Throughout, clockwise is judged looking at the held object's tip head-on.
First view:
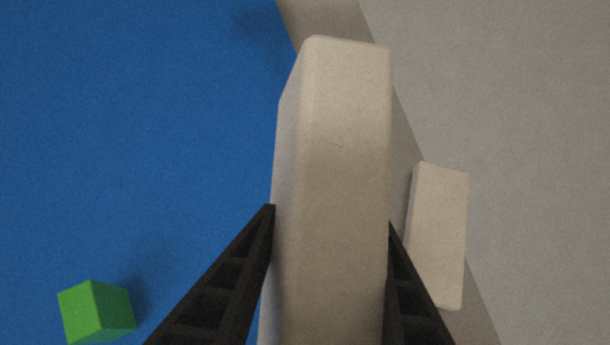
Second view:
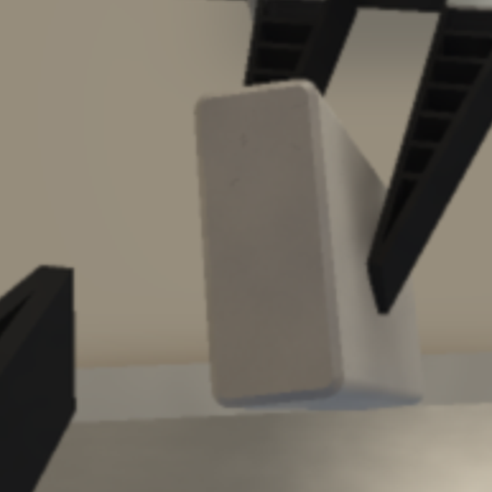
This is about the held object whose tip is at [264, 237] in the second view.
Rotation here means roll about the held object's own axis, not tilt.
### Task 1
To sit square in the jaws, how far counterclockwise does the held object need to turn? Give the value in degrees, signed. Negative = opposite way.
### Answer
-14
